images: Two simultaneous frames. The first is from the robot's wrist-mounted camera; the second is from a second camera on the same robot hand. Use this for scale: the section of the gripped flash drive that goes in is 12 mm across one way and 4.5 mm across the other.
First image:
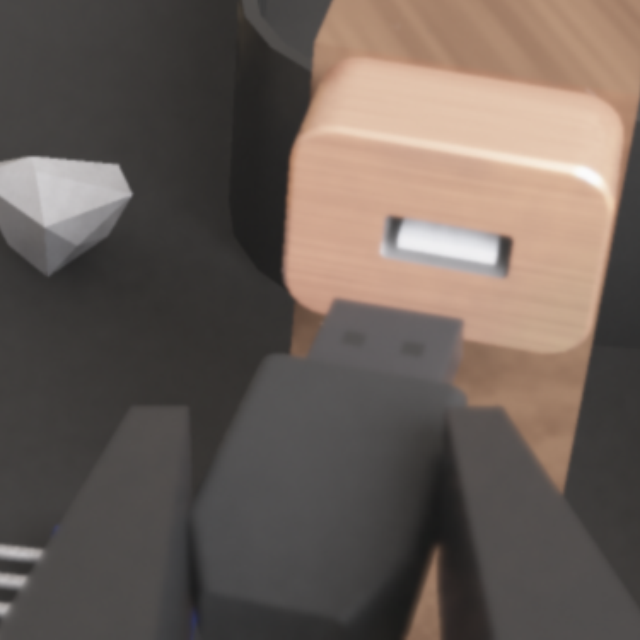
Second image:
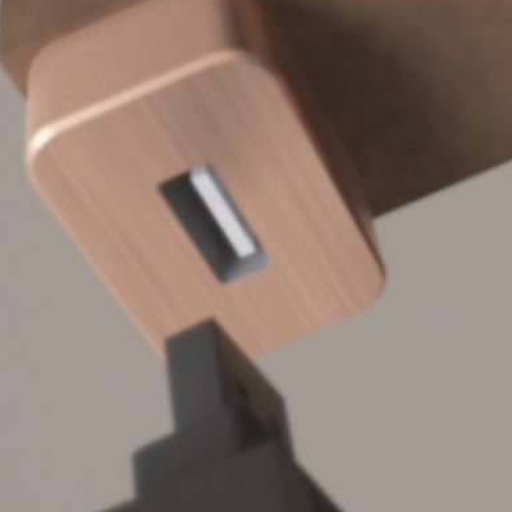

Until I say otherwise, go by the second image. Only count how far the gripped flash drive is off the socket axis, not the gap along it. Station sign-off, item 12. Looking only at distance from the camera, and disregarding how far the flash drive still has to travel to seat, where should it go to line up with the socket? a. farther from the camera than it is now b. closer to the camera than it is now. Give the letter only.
b

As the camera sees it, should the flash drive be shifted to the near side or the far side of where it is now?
the near side

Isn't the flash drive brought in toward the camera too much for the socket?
No

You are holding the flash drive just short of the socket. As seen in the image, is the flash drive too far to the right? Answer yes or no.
No

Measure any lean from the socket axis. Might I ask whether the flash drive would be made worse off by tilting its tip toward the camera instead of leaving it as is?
Yes

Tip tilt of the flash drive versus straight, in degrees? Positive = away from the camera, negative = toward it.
-4°

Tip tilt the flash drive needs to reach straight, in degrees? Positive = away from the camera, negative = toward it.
+4°

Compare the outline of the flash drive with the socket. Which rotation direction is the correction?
Clockwise

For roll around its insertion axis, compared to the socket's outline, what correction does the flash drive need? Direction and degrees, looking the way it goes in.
Clockwise 4°
